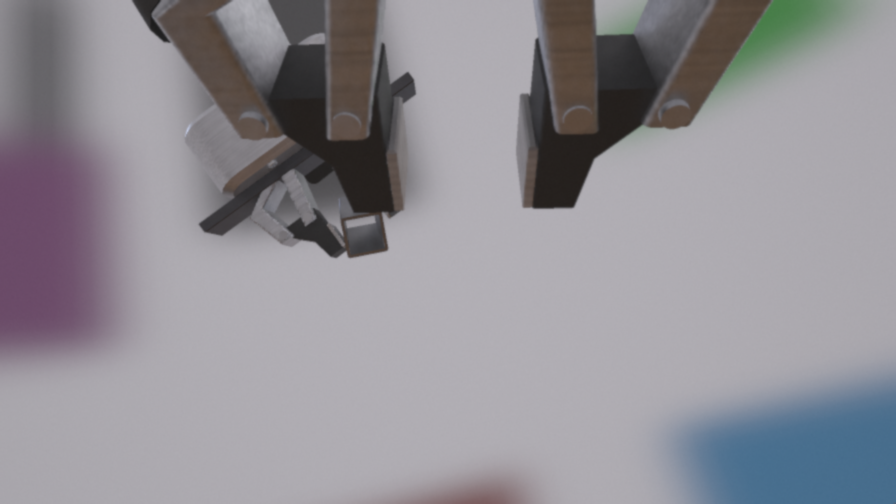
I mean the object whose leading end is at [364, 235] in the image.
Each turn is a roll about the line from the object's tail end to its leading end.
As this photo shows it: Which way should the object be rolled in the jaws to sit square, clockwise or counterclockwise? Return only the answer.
Counterclockwise
